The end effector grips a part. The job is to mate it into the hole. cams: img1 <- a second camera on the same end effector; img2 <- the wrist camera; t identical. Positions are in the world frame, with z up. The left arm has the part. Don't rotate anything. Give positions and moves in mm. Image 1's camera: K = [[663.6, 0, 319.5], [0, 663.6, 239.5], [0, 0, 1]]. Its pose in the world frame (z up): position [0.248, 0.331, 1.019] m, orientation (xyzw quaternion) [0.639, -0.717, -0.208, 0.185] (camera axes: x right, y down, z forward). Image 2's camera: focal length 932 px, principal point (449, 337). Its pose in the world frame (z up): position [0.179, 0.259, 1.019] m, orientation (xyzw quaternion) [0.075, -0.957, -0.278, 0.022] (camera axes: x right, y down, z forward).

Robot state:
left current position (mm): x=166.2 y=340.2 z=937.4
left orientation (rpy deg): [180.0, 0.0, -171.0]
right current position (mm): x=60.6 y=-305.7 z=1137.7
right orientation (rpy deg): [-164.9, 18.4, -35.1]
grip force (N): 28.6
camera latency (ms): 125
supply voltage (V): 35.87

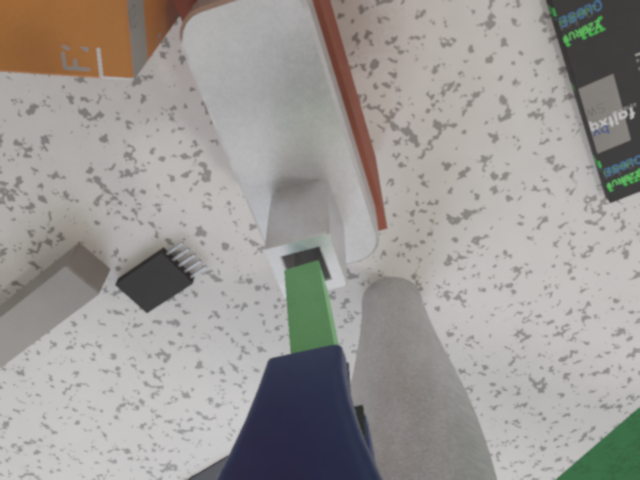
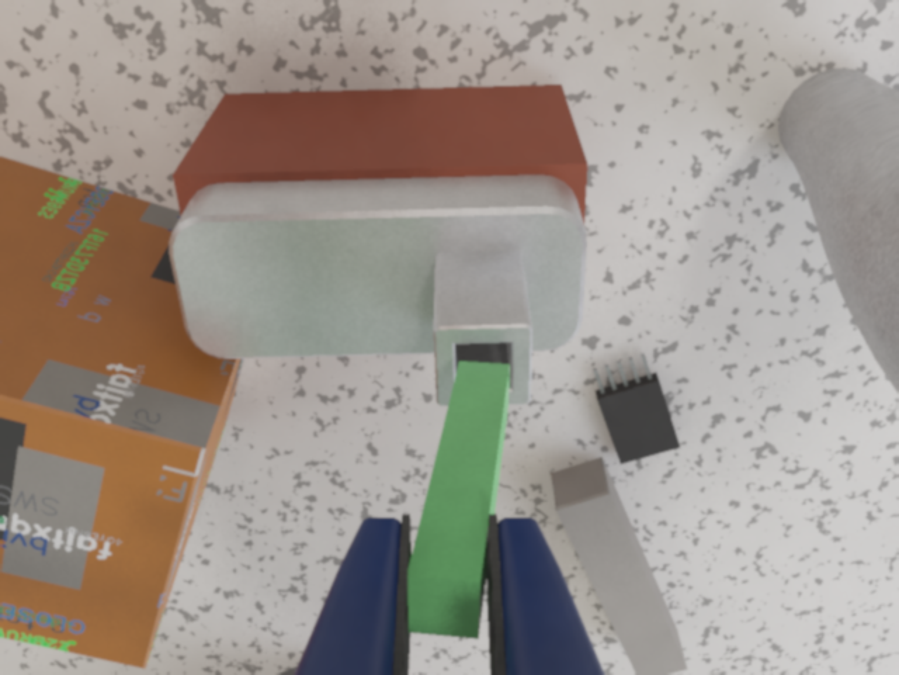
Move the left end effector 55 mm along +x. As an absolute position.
x=221.2 y=340.2 z=937.4
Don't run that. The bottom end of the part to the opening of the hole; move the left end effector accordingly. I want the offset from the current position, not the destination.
x=-0.1 y=0.1 z=-5.1
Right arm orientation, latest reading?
[-164.9, 18.4, -35.1]
